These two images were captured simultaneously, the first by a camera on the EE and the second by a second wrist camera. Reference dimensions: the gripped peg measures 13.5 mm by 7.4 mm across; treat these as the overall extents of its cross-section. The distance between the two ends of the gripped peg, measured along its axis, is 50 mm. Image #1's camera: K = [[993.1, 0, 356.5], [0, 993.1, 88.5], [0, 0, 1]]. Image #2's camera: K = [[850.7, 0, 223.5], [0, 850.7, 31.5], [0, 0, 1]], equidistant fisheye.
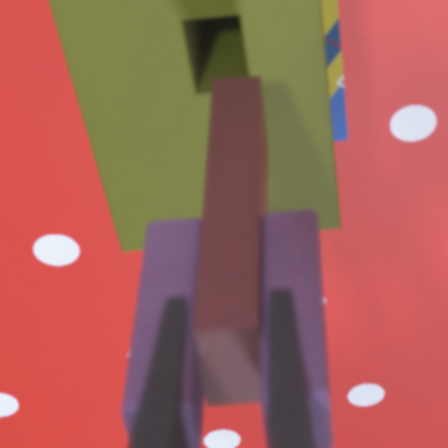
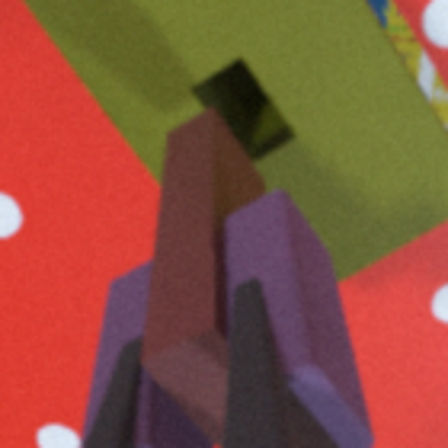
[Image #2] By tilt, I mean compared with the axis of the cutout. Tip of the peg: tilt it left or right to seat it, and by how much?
Right by 3°
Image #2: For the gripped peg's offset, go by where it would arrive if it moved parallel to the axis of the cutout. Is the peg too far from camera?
Yes
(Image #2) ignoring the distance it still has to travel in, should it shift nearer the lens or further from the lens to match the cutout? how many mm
nearer the lens, 1 mm
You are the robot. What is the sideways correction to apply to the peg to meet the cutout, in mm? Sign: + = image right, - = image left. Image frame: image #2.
+4 mm
